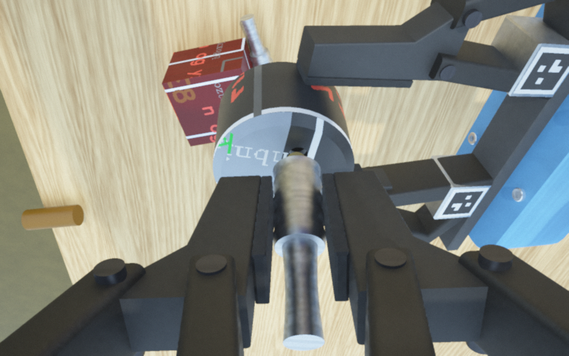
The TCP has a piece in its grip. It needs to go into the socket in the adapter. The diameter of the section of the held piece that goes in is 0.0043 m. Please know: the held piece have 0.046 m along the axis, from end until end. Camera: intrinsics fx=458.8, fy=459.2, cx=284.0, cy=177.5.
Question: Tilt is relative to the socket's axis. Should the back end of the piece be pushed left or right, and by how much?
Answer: Right, 1.9°

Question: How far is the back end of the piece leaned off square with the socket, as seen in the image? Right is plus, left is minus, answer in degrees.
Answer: -1.9°

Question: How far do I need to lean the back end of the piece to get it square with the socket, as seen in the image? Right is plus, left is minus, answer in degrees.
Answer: 1.9°

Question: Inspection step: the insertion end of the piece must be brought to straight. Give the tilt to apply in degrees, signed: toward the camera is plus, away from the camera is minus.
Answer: -5.9°

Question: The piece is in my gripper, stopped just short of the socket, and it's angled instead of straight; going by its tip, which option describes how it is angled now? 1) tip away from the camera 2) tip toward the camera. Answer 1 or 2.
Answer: 2

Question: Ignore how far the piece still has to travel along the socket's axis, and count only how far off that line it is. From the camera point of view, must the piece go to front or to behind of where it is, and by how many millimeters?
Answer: To behind, 1.3 mm

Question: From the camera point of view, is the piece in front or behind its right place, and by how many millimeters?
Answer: In front, 1.3 mm

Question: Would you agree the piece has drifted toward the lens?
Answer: Yes
